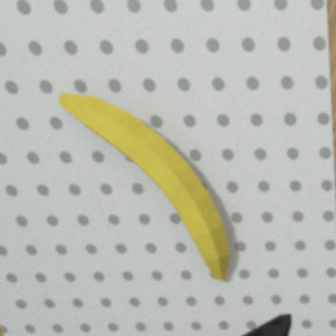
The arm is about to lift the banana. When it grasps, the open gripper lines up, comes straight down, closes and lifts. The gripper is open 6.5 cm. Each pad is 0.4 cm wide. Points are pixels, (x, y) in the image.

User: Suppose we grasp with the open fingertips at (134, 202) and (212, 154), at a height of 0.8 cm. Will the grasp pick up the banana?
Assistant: Yes
